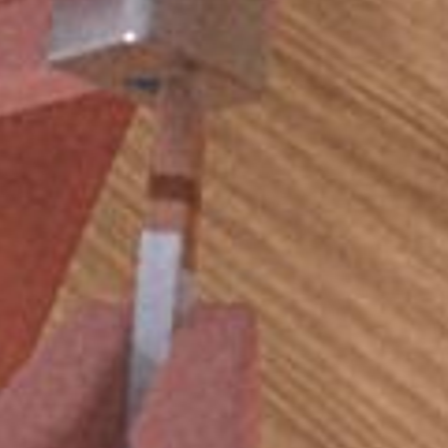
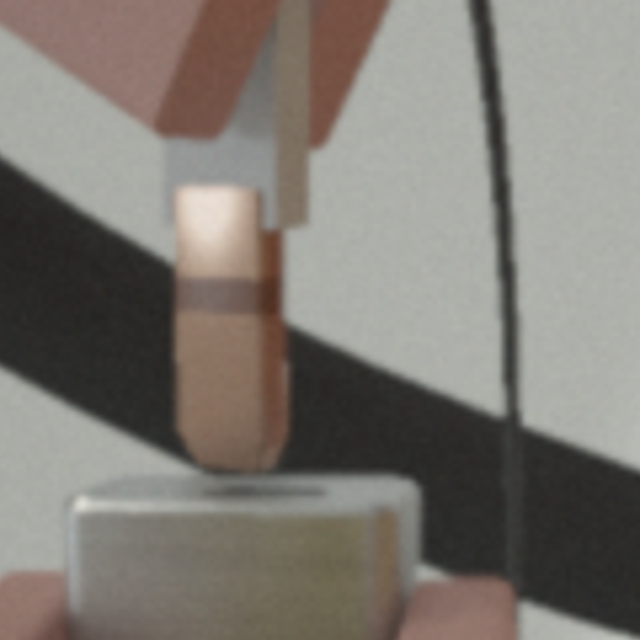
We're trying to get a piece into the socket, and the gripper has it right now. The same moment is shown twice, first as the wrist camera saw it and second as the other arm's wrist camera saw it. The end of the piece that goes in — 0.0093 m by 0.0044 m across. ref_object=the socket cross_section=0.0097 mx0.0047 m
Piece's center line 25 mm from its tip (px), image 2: [234, 144]
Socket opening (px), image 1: [163, 89]

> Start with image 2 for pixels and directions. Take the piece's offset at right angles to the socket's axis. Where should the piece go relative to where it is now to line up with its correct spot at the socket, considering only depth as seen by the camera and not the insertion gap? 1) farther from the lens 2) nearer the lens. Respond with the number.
2

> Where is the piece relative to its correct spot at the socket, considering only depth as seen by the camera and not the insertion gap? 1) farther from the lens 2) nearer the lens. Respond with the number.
1
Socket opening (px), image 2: [267, 491]
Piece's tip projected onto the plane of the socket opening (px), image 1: [188, 68]
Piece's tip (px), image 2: [239, 465]
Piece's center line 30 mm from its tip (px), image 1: [163, 348]

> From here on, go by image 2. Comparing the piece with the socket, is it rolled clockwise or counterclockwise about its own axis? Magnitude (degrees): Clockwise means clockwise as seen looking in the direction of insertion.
Clockwise, 29 degrees

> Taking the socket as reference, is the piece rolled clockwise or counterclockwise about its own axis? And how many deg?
Clockwise, 29 degrees
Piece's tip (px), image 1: [188, 77]
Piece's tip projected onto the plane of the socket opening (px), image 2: [239, 478]
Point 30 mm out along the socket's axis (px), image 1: [151, 345]

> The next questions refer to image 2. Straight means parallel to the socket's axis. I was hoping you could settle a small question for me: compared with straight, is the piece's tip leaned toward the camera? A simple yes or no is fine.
No

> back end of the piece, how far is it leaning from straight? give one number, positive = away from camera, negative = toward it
-4°

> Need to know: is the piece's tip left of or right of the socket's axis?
Left

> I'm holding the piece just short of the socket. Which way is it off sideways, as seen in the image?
Left.

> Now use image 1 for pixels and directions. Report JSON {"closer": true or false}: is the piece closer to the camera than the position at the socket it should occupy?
{"closer": true}

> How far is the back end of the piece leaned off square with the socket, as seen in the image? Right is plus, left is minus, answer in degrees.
-3°

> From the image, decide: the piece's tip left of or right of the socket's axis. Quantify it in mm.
Right, 2.8 mm

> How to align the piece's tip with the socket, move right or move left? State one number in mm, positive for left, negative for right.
2.8
